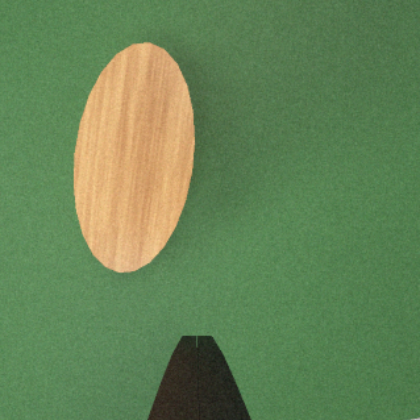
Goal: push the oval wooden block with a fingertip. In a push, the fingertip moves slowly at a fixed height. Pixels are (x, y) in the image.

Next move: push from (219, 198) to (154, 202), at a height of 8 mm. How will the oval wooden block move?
It slides, and turns clockwise by about 25° (seen from above).
